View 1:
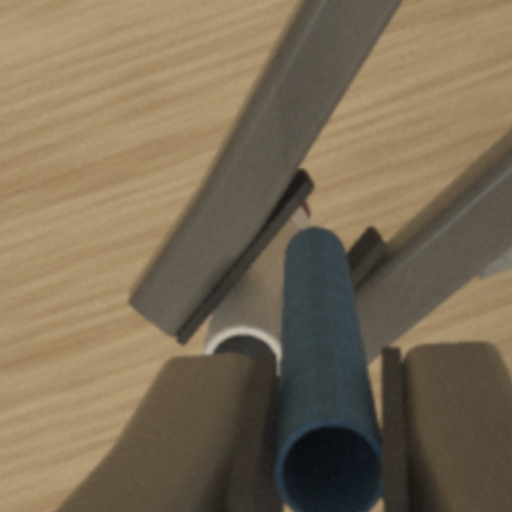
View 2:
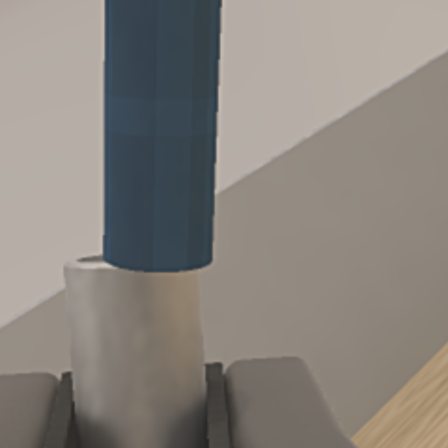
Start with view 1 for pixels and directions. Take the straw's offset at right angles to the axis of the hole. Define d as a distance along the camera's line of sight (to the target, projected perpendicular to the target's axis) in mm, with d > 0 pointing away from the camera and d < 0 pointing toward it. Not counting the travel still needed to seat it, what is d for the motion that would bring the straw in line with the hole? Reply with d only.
20
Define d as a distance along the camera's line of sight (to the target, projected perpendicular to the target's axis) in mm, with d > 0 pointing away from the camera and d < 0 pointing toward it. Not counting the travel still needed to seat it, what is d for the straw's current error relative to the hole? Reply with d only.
-20
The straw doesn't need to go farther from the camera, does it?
Yes, it does.
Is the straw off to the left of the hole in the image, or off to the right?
It's off to the right.
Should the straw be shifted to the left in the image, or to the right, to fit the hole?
It should be shifted to the left.
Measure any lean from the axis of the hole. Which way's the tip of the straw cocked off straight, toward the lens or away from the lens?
Away
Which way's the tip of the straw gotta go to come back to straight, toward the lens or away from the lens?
Toward
